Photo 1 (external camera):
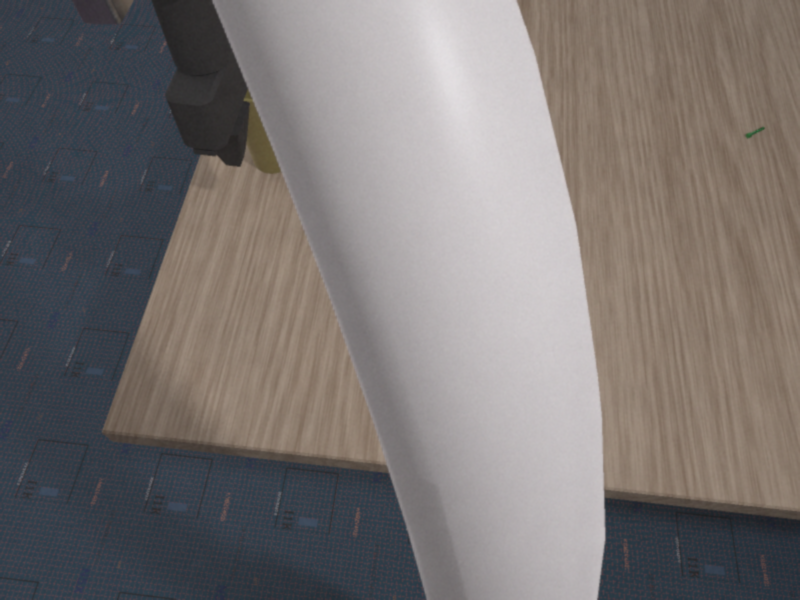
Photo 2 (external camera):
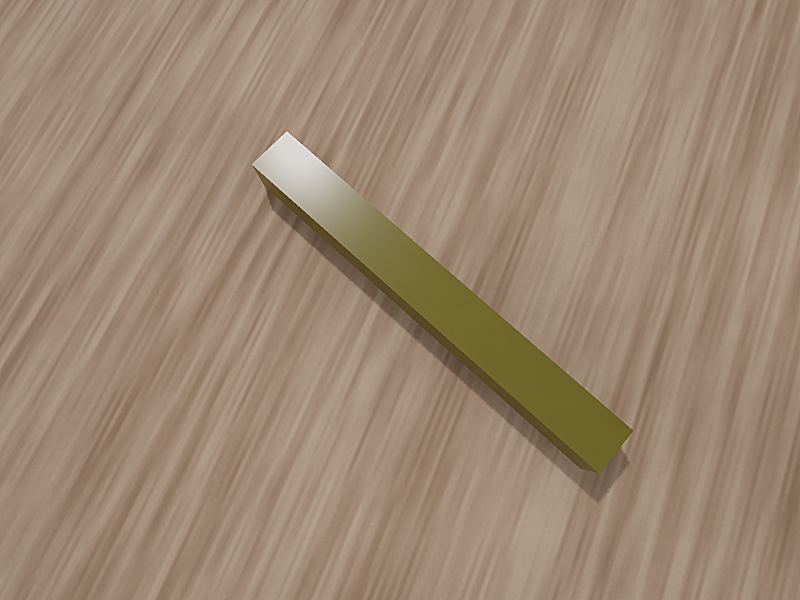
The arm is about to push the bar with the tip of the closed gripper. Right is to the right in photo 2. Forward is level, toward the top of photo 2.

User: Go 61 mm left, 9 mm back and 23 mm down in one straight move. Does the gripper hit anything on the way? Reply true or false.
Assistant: false
